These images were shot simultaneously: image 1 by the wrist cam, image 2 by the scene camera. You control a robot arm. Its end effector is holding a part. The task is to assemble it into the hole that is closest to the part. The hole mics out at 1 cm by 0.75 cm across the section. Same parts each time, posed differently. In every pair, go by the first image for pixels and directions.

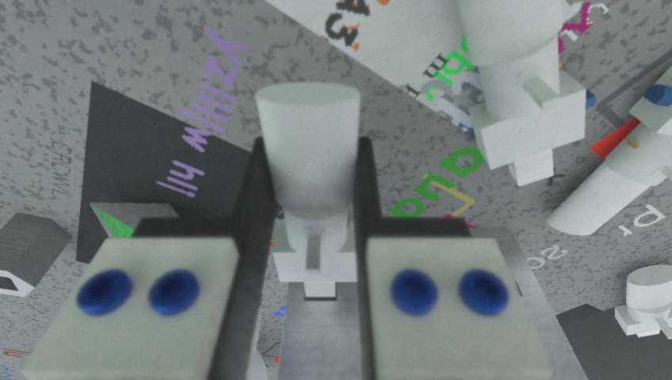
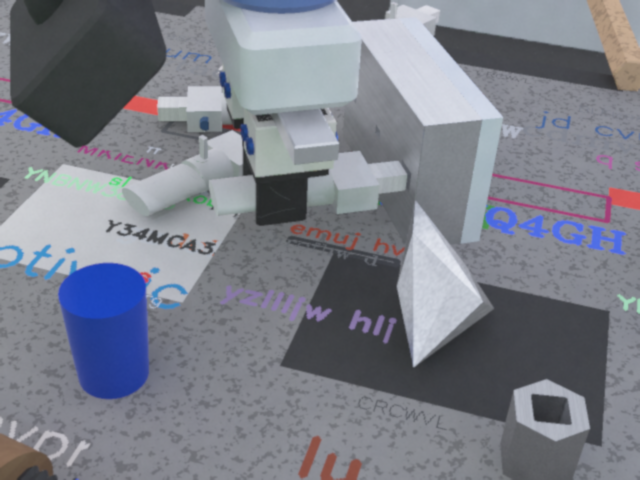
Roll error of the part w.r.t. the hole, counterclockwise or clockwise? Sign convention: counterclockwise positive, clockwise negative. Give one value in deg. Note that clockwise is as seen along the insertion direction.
0.0
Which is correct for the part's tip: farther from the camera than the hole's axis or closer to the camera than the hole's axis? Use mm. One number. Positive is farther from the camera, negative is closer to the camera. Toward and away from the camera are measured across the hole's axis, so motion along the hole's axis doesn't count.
0.0
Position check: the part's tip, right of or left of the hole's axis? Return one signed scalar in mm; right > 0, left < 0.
0.0
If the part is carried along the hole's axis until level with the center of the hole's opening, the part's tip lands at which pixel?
(321,289)
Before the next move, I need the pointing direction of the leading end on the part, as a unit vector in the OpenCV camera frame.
[0.00, 0.71, 0.70]

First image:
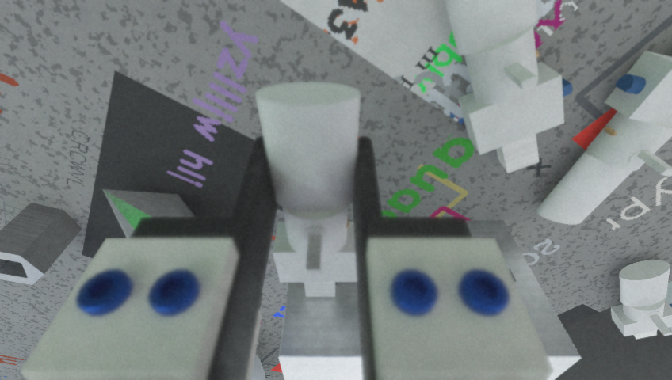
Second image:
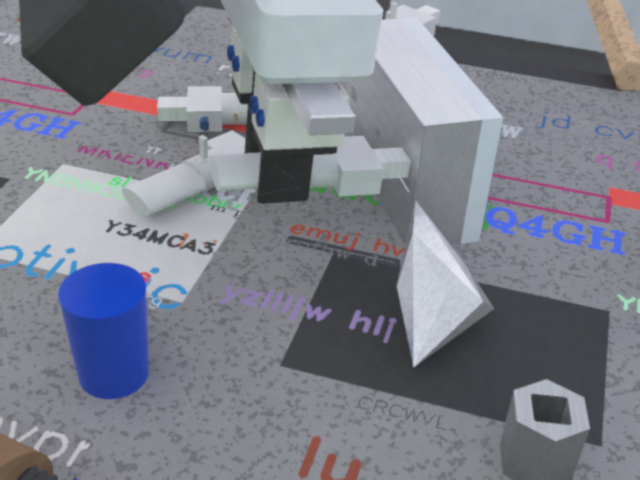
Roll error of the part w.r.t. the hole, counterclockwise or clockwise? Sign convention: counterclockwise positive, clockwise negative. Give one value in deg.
+0.3
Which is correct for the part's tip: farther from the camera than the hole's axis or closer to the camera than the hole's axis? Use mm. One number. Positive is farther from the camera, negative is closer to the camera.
-5.4
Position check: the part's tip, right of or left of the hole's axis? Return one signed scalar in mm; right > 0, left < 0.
-0.4
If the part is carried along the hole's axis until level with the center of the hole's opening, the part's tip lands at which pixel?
(321,288)
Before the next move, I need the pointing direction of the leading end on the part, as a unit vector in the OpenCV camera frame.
[0.00, 0.71, 0.70]
